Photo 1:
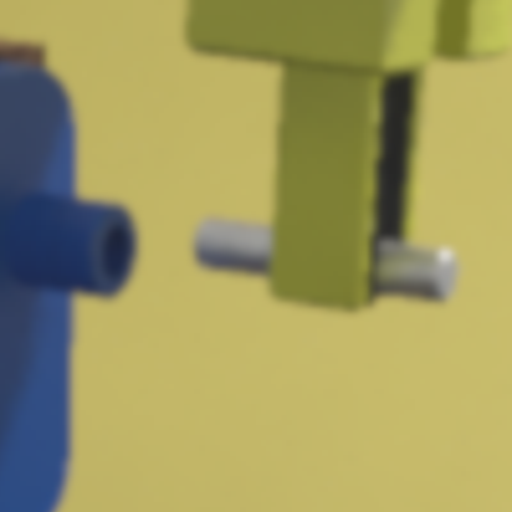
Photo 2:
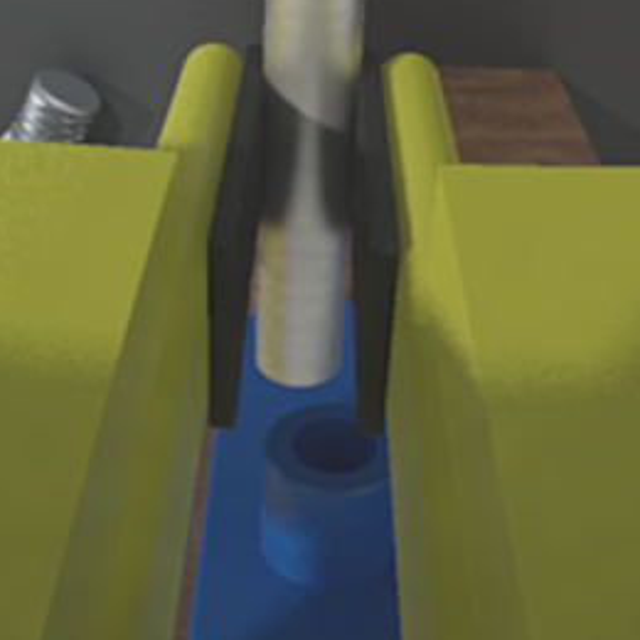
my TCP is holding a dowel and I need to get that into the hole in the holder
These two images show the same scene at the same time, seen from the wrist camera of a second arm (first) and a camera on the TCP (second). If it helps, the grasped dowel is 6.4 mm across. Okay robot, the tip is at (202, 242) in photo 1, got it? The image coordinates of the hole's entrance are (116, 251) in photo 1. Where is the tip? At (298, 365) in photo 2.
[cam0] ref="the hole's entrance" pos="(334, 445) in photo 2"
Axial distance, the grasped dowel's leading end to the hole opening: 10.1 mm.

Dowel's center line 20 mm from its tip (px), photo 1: (351, 263)
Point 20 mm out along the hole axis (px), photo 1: (263, 273)
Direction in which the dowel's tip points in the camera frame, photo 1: [-0.94, -0.17, 0.31]
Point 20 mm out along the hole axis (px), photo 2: (347, 244)
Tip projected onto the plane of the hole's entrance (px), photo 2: (294, 460)
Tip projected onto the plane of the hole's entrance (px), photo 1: (129, 231)
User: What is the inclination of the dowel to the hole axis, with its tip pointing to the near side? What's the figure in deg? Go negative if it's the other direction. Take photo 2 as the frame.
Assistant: 0
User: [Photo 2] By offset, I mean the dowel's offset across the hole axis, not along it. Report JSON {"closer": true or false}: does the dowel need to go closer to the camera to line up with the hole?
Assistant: {"closer": false}
